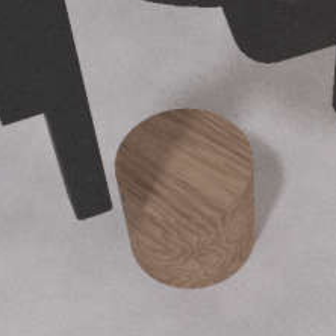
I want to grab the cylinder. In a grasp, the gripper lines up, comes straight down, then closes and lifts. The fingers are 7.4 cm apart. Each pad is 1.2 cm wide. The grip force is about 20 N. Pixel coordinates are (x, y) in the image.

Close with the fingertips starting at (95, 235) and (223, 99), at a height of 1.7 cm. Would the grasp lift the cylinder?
No
